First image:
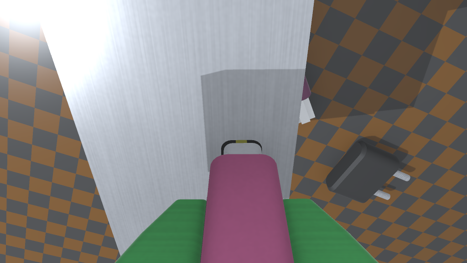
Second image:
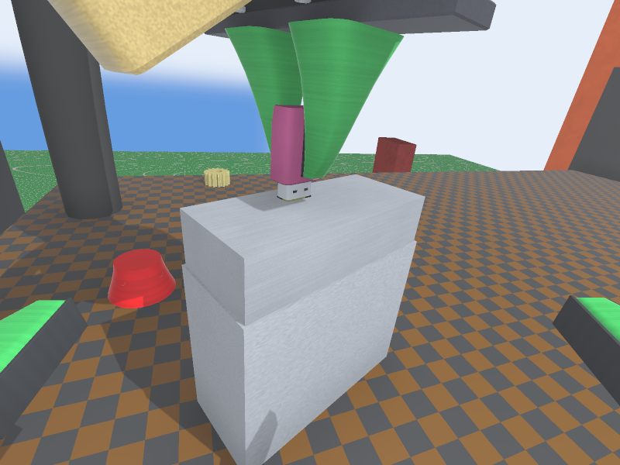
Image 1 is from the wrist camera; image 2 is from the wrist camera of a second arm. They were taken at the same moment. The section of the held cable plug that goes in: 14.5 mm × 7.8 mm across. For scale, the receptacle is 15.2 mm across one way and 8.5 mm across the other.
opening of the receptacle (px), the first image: [241, 168]
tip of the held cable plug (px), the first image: [242, 169]
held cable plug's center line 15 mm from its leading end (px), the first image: [244, 224]
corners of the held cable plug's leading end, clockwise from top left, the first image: [223, 142], [261, 142], [259, 193], [225, 193]
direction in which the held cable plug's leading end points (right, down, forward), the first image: [0.00, -0.55, 0.83]
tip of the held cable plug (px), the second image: [294, 195]
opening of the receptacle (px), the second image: [294, 196]
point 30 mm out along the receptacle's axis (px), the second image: [298, 125]
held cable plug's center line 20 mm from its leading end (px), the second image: [297, 150]
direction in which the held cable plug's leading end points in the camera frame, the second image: [-0.08, 0.90, 0.43]
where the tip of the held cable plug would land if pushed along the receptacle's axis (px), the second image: [294, 195]
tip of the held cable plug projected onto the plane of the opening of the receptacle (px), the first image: [242, 169]
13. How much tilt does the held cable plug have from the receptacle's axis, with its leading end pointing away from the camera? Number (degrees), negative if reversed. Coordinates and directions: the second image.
0
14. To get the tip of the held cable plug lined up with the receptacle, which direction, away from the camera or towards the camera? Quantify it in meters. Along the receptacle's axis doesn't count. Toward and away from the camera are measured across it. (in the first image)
0.000 m
